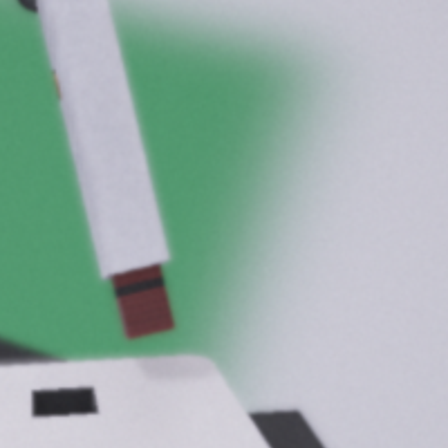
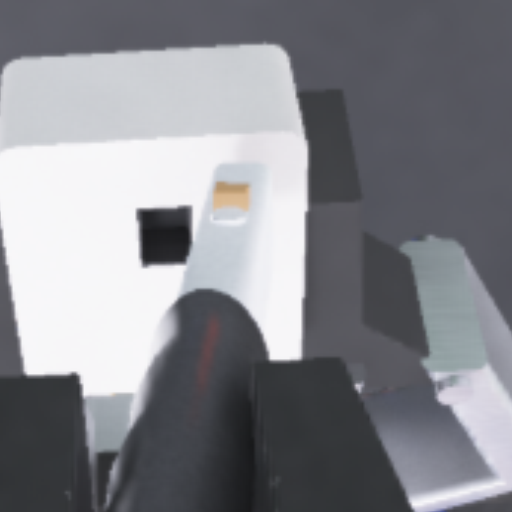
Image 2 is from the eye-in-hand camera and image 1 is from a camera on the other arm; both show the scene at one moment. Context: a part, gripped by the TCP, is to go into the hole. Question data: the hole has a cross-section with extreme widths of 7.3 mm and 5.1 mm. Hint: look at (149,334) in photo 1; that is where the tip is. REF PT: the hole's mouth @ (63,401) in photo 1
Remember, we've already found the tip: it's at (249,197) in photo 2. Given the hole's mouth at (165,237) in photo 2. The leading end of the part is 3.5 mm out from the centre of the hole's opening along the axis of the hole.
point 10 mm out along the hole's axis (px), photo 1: (57,286)
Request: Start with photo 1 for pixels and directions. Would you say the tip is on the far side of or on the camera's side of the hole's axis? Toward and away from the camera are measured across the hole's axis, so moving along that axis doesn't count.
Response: far side
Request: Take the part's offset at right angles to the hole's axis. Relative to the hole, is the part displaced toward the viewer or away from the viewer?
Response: Away from the viewer
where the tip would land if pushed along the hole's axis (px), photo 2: (245,175)
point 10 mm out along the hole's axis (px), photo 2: (169,303)
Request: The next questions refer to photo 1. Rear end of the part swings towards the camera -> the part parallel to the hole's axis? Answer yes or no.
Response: yes
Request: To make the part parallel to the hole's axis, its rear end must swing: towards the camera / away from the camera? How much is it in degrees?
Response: towards, 13.4 deg
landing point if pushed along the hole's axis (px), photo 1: (151,371)
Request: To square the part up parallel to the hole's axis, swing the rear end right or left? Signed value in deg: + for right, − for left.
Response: 10.9
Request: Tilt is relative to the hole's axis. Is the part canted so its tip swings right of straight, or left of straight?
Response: Right
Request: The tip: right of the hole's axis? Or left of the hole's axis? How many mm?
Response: right, 8 mm
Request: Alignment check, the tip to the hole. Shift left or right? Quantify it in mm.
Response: left, 8 mm
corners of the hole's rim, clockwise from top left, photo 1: (33,390), (91,386), (96,413), (34,417)
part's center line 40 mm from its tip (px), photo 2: (197,434)
